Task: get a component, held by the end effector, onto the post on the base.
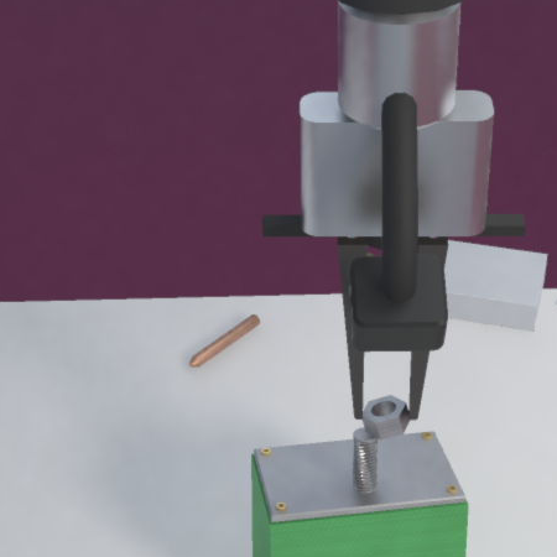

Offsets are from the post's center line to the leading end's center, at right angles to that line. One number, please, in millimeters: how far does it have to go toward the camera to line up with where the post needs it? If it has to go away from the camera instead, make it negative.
+3.2 mm
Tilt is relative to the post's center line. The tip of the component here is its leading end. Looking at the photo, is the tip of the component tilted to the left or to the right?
To the right.
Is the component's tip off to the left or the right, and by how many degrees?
The right, 14°
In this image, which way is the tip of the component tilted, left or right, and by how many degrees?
Right, 14 degrees
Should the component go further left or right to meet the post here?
left
